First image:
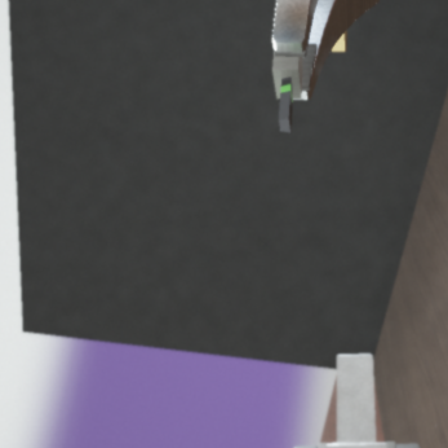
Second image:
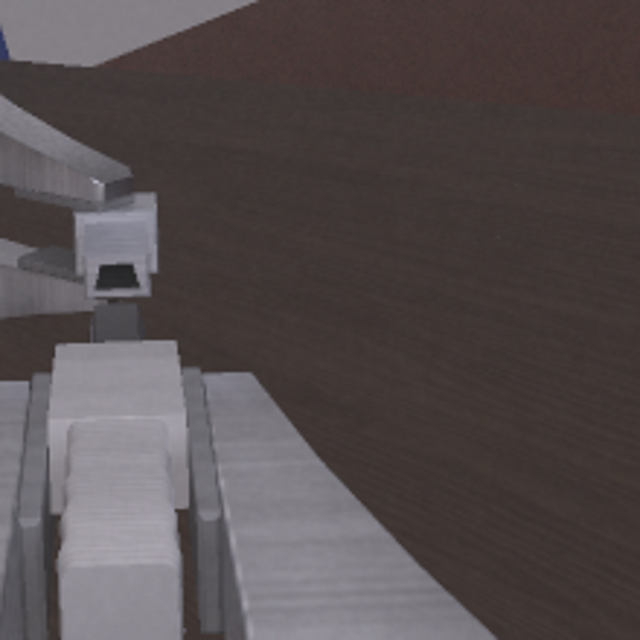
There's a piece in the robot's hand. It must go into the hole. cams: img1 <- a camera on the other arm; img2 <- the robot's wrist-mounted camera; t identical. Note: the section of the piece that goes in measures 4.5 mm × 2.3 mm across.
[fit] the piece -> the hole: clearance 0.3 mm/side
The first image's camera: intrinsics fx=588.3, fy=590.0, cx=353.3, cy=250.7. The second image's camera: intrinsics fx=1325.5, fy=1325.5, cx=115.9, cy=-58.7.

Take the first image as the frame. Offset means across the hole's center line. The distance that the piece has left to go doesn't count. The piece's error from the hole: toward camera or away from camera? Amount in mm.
Away from camera, 1.4 mm.

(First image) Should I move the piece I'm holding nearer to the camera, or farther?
I should move it nearer.

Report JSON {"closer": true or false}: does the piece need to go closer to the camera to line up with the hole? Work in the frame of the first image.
{"closer": true}

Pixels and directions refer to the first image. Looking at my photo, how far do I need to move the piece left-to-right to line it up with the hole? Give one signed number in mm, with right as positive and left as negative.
+14.2 mm
